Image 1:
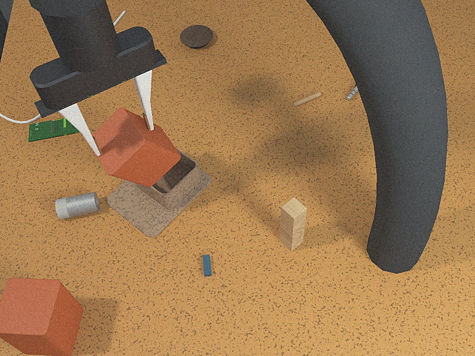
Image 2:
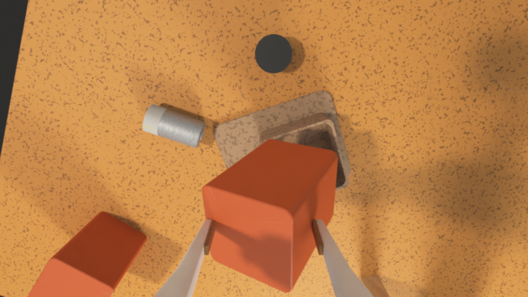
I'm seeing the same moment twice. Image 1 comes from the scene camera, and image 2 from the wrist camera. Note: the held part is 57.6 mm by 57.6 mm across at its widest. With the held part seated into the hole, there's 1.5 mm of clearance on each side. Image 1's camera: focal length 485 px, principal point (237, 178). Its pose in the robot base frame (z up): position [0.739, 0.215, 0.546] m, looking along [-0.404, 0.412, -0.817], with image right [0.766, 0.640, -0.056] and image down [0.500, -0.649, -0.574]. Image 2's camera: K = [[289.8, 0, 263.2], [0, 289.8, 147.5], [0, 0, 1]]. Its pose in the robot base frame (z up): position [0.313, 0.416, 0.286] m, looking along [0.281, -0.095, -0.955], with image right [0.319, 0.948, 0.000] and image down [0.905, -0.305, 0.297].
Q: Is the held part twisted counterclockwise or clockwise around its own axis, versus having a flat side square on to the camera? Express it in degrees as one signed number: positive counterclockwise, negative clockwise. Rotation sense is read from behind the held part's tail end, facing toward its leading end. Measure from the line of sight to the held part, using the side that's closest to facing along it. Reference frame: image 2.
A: 33

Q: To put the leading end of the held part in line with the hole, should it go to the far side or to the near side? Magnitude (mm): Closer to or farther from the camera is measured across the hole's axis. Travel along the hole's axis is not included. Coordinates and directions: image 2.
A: far side, 2.9 mm

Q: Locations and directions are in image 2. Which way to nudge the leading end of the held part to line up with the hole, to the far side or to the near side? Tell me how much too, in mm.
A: far side, 2.9 mm

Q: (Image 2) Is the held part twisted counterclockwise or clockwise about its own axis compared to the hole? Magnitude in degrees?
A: clockwise, 19 degrees

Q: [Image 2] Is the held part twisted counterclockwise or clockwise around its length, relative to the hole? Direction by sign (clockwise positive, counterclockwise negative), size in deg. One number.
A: 19

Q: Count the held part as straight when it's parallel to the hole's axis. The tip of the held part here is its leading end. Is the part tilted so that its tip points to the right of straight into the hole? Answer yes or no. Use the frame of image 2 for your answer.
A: yes
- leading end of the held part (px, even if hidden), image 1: (154, 156)
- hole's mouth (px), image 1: (164, 167)
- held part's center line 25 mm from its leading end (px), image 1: (142, 151)
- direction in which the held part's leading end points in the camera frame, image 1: [0.41, 0.19, 0.90]
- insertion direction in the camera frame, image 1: [0.06, 0.57, 0.82]
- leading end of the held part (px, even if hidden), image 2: (299, 178)
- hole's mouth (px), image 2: (305, 164)
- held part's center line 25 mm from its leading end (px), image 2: (284, 194)
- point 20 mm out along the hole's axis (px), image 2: (308, 173)
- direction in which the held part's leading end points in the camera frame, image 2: [0.49, -0.37, 0.79]
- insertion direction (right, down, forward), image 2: [0.00, -0.30, 0.95]
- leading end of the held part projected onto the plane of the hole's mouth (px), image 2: (295, 164)
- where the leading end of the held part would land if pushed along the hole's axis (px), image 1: (158, 170)
